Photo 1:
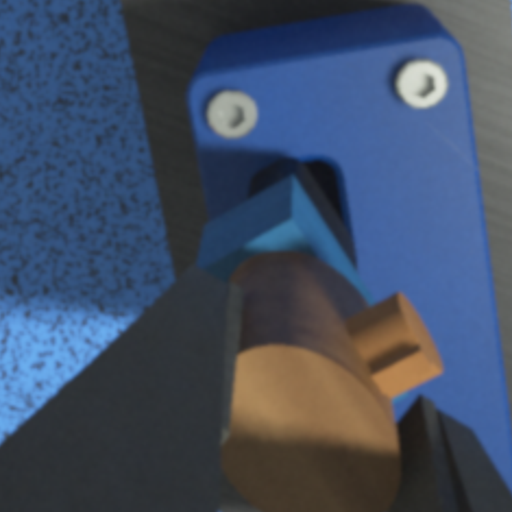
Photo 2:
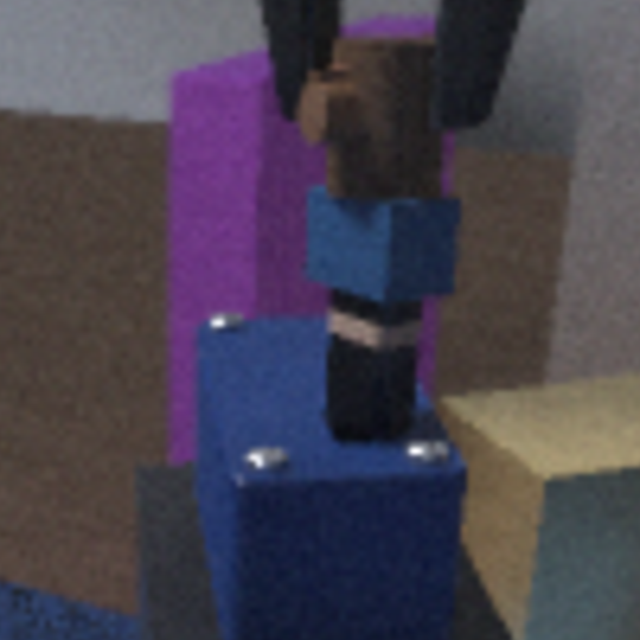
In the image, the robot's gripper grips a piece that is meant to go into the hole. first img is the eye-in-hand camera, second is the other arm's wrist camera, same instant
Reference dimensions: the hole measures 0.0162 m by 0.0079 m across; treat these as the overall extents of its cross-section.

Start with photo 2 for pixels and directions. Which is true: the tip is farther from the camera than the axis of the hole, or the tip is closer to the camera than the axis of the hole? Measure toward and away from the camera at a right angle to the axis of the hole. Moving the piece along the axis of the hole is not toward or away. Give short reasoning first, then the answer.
Photo 2: tip at (367, 423), hole at (358, 424)
Photo 1: tip at (302, 214), hole at (312, 224)
Let g be the gap along the axis, d the offset away from photo 2's camera, and s the offset to the right in photo 2
s ≈ 1.3 mm
In photo 2 it looks 0.1 mm out along the axis: 0.95 g + 0.32 d = 0.1
In photo 1 it looks -1.3 mm out along the axis: 0.31 g + 0.95 d - 0.05 s = -1.3
Solving: g = 0.6 mm, d = -1.5 mm
Answer: Closer

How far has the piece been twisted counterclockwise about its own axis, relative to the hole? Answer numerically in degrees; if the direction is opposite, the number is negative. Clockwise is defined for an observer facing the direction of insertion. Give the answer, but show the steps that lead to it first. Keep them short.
Across its tip, its midline runs from (346, 426) to (388, 420)
Matched to the hole, that would run from (343, 424) to (391, 422)
So it's rolled about 22° counterclockwise
Answer: 22

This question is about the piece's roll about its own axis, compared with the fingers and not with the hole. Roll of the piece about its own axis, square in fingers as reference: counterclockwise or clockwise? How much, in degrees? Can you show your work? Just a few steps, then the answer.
Across its tip, its midline runs from (346, 426) to (388, 420)
Square in the fingers, that would run from (354, 428) to (380, 418)
So it's rolled about 26° clockwise
Answer: Clockwise, 26°

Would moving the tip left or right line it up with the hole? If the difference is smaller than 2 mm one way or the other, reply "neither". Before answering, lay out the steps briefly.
Tip at (367, 423), hole at (358, 424)
Gap along the axis ≈ 0.6 mm
Pushed straight in, it lands at (367, 427)
Its miss has a component of 8.9 px right
Scale that way ≈ 6.69 px/mm
Offset = 8.9 / 6.69 = 1.3 mm
Answer: neither

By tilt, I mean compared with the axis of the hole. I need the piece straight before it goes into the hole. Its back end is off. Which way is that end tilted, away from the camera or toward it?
Away from the camera.
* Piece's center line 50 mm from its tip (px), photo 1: (303, 434)
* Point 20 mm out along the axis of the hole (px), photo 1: (314, 280)
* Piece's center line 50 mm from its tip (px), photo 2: (392, 49)
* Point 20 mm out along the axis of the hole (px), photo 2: (367, 288)
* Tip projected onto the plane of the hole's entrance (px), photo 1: (302, 212)

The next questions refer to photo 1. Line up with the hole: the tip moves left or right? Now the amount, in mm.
Right, 1.3 mm

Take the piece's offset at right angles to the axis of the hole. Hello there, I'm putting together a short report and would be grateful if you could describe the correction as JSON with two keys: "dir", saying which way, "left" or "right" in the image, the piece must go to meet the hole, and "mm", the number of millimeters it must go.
{"dir": "right", "mm": 1.3}
